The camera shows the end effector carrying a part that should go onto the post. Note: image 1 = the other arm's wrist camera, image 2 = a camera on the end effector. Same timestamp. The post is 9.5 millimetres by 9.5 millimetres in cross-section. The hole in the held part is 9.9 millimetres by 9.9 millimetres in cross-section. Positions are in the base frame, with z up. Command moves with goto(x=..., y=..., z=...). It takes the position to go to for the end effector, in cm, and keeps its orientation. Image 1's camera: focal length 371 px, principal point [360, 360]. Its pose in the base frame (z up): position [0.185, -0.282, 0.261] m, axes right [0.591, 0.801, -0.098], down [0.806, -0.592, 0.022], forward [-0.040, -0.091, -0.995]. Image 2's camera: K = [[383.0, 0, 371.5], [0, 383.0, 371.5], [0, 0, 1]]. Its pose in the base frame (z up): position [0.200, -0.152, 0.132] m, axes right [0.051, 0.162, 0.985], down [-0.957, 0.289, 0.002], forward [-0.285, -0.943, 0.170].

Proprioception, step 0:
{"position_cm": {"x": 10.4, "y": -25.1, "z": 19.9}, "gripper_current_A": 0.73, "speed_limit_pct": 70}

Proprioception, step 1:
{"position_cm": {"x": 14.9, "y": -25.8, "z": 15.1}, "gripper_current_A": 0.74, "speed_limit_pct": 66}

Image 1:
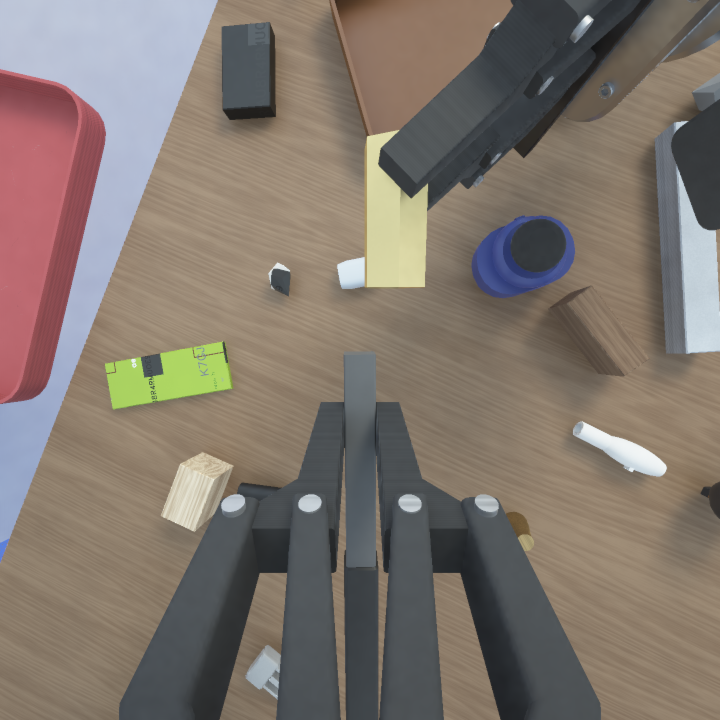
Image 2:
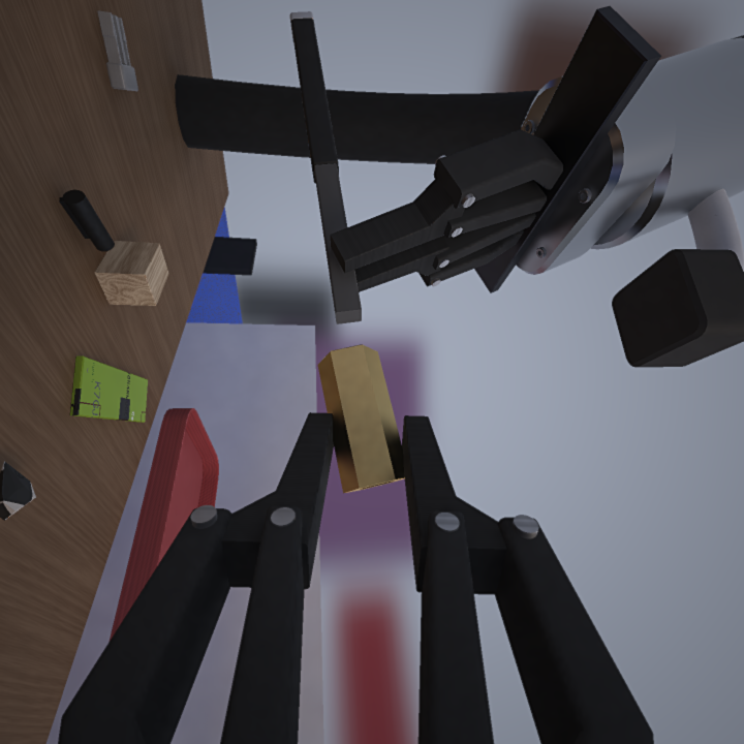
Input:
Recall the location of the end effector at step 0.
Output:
{"x": 10.4, "y": -25.1, "z": 19.9}

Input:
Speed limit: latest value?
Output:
66%
